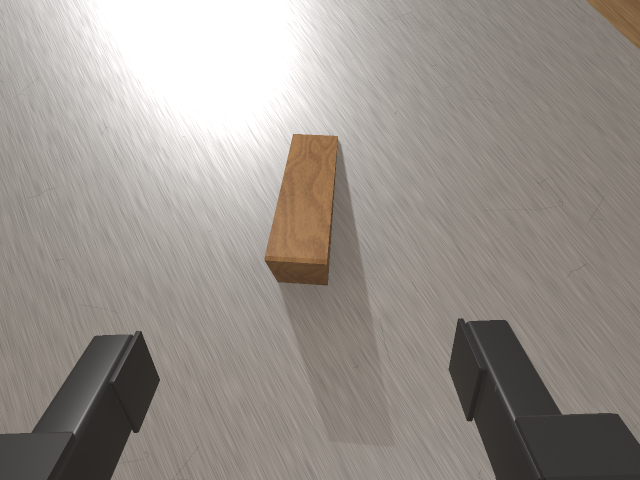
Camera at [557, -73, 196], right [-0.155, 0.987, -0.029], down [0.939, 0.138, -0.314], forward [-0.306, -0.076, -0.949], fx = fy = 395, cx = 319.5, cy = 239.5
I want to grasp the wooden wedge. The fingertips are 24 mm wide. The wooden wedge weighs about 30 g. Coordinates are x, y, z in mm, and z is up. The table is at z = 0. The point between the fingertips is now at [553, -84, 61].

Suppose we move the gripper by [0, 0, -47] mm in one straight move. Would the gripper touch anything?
No

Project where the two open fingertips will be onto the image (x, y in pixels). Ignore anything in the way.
[197, 359] and [422, 351]

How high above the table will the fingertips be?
14 mm

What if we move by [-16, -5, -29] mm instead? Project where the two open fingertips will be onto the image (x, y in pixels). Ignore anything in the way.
[180, 316] and [421, 306]

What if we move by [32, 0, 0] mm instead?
[121, 463] and [447, 453]

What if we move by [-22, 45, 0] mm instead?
[295, 311] and [591, 300]

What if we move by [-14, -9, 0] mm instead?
[138, 310] and [428, 299]

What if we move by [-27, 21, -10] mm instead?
[236, 291] and [505, 280]

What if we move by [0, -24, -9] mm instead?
[98, 345] and [376, 335]
